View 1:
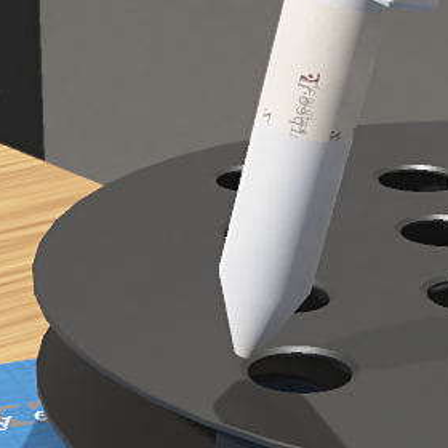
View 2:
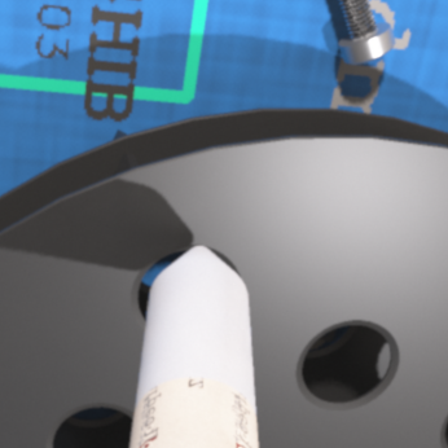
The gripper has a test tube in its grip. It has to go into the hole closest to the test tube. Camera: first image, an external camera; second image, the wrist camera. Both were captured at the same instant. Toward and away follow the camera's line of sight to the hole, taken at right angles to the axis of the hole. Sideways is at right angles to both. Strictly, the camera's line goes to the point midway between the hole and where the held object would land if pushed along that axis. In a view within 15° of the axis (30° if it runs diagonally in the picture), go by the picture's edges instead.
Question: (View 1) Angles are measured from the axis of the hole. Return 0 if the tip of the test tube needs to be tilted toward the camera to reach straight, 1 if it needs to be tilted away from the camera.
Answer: 0
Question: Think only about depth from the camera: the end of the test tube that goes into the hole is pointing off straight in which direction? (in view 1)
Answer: Away from the camera
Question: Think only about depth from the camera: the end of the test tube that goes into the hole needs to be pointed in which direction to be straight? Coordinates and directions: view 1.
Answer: Toward the camera
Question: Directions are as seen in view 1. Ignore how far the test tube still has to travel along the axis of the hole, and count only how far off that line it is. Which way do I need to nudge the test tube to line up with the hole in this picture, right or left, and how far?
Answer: Right, 13.4 mm
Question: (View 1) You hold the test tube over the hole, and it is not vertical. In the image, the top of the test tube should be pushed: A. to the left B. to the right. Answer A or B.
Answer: A
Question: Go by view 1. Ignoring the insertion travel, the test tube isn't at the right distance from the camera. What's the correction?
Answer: Move it farther from the camera.
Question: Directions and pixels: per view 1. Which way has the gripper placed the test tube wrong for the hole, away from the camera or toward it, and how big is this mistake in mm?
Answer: Toward the camera, 6.6 mm.
